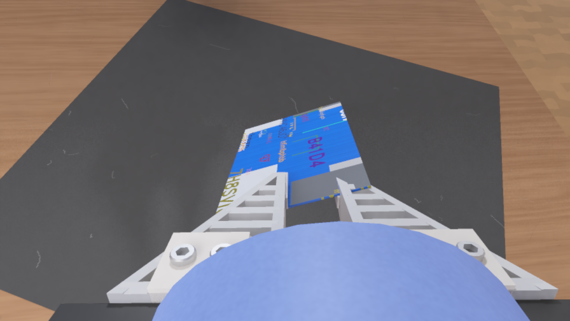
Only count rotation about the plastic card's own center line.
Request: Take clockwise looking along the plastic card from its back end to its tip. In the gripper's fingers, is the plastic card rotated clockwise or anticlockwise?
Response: Anticlockwise
